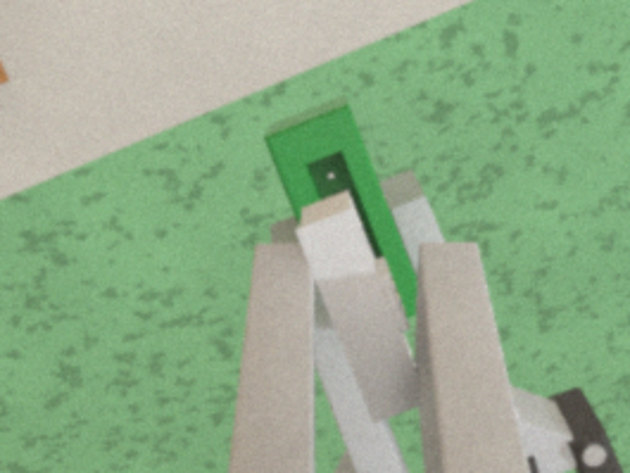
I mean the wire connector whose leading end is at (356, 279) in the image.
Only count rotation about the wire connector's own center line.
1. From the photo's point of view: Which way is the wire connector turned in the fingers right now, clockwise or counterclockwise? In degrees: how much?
21.0° counterclockwise

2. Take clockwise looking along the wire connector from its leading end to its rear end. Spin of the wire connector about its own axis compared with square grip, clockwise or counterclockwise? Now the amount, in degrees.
21.0° clockwise

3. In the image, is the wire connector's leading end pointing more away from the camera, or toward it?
Away

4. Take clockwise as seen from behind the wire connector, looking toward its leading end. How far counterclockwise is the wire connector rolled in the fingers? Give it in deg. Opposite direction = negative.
21.0
